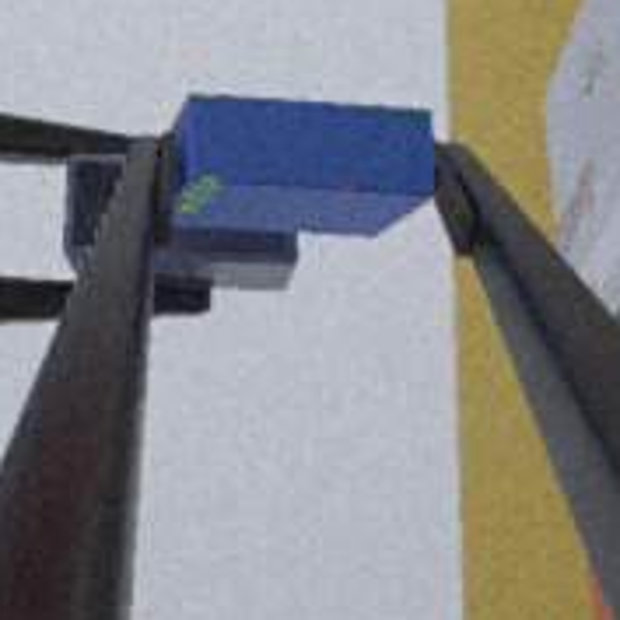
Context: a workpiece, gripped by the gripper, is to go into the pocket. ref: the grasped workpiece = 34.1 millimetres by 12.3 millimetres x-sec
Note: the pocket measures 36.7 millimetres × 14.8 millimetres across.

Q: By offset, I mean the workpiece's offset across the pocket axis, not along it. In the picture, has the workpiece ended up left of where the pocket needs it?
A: No
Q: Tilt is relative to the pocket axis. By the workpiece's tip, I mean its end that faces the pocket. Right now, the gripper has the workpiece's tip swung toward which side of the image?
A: Left
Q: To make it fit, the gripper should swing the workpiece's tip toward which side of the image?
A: Right
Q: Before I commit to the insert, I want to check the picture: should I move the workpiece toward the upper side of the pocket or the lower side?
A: Move it toward the upper side in the picture.
